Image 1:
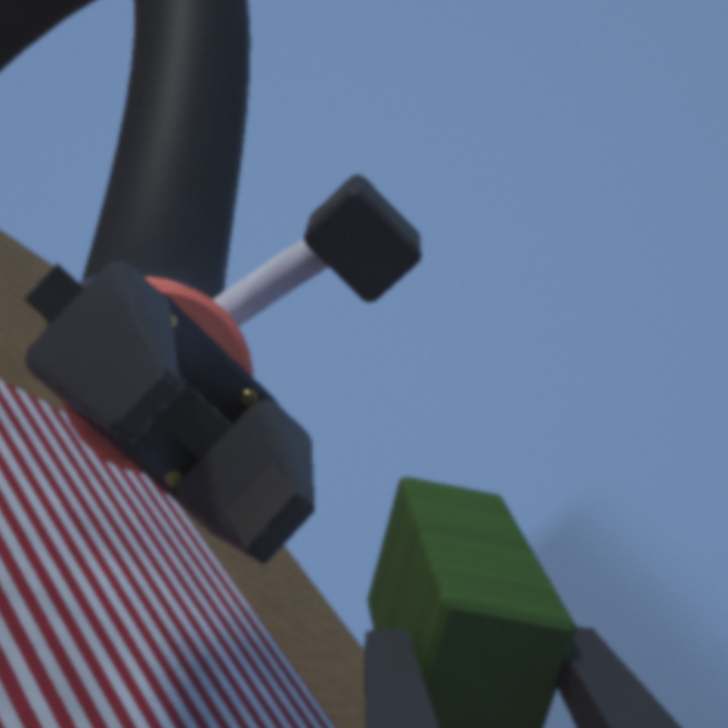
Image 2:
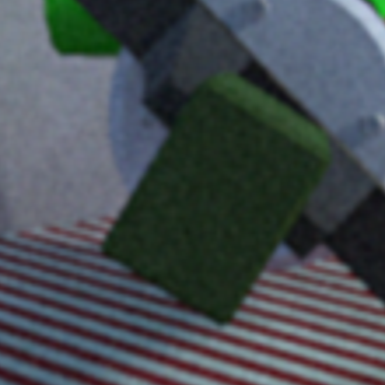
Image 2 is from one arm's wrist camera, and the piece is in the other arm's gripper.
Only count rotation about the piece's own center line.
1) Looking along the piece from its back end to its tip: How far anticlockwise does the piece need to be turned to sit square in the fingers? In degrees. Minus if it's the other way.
+13
